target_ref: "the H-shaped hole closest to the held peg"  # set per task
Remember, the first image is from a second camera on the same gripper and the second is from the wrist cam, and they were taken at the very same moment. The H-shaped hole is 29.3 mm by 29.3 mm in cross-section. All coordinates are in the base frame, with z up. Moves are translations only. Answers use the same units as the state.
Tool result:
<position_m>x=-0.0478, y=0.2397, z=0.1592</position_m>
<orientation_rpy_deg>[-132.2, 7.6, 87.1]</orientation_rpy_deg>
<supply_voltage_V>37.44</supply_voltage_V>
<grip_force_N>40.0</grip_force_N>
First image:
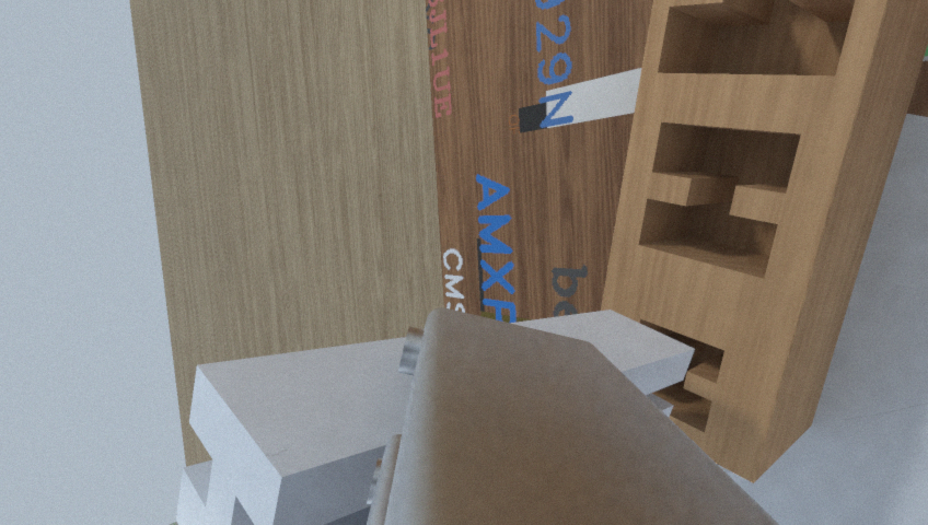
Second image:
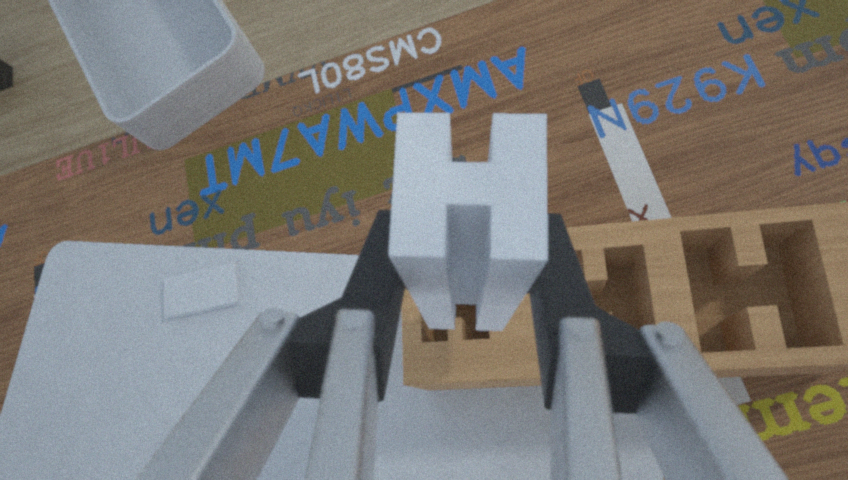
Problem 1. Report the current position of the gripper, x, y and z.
x=-0.0478, y=0.2397, z=0.1592
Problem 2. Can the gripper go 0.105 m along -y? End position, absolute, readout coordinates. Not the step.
x=-0.0478, y=0.1347, z=0.1592
